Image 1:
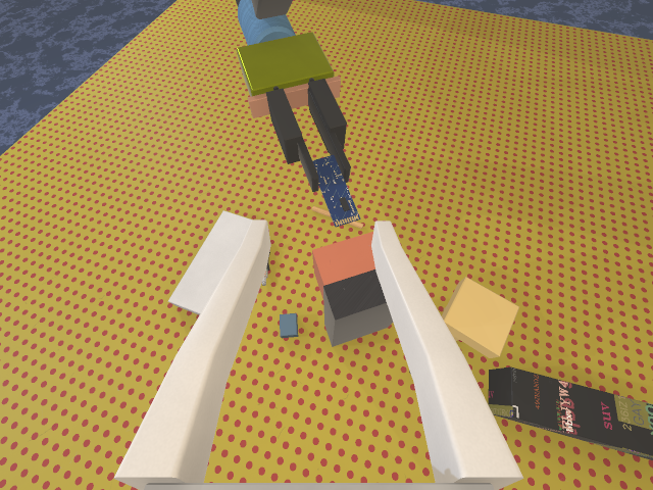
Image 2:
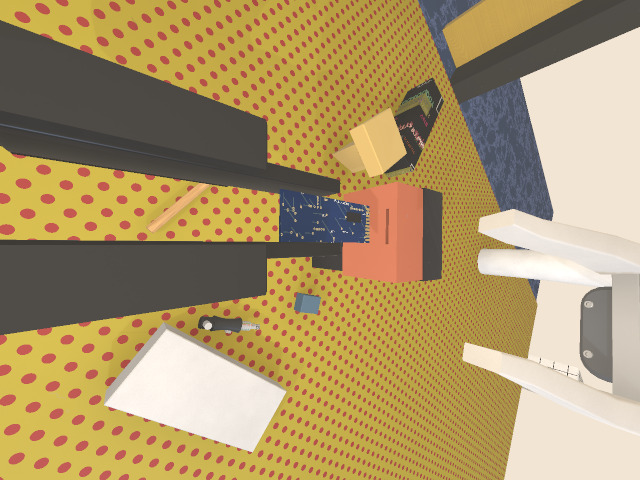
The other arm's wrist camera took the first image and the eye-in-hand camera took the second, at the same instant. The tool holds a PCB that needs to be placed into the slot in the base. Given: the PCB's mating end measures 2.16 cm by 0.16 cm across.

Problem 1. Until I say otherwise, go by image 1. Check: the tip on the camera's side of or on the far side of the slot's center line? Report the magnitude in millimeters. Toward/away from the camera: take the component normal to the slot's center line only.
0 mm
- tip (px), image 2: (368, 224)
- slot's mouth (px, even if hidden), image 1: (355, 241)
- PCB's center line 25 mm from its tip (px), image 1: (337, 196)
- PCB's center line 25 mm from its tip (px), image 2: (341, 221)
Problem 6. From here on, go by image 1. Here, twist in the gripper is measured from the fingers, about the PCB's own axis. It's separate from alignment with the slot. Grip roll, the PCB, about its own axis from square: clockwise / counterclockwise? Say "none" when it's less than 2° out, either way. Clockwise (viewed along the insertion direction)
none
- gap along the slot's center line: 17 mm
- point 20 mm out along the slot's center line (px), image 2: (365, 224)
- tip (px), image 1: (348, 223)
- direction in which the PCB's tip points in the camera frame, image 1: [0.33, 0.89, -0.30]
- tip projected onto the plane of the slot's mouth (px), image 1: (355, 241)
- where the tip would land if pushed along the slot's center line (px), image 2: (386, 226)
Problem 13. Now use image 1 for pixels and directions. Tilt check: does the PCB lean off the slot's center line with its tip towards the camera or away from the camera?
away
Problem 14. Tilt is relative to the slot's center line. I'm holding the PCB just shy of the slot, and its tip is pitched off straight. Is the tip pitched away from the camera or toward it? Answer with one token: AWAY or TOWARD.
AWAY
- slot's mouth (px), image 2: (386, 226)
